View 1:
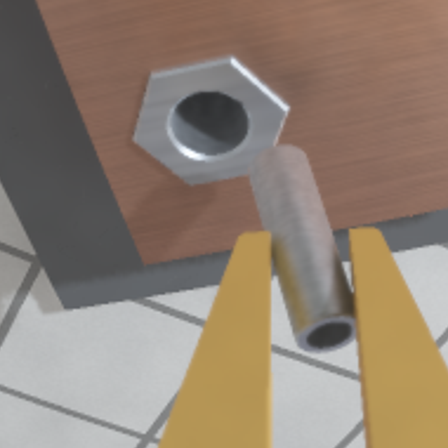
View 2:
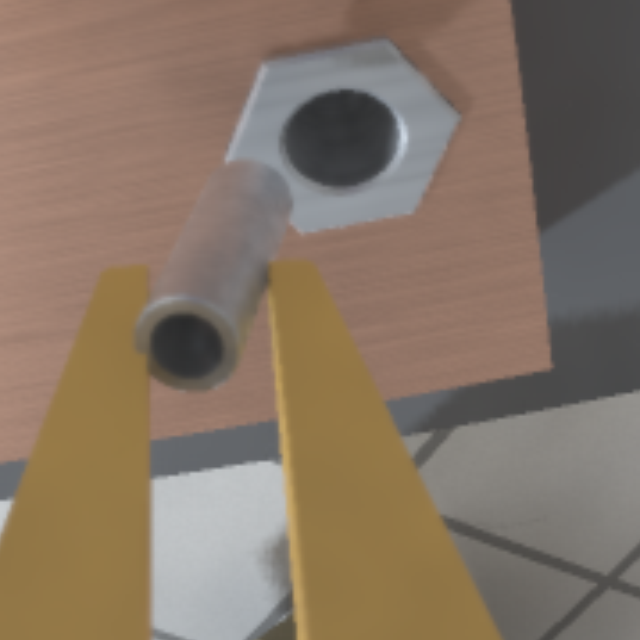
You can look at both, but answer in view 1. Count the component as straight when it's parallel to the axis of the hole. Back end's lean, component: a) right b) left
a
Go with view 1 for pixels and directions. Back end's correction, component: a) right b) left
b
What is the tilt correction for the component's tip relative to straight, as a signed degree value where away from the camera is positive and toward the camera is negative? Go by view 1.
+11°
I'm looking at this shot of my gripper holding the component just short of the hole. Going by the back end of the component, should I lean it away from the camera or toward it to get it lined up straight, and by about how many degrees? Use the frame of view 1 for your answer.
Toward the camera, 11°
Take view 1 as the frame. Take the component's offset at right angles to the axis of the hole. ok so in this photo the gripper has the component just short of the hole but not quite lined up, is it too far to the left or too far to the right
too far to the right
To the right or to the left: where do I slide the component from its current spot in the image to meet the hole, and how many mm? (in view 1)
To the left, 8 mm
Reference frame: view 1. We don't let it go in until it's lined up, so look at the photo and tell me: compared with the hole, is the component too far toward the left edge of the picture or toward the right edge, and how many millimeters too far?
Toward the right edge, 8 mm
